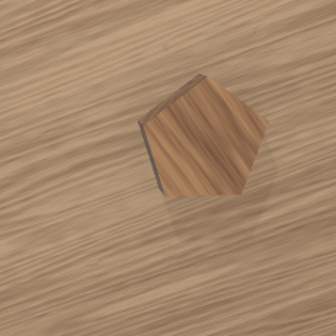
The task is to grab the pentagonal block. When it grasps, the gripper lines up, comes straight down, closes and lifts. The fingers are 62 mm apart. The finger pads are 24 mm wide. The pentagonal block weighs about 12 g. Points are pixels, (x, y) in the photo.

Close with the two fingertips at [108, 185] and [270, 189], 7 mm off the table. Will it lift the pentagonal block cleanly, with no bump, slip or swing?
Yes.
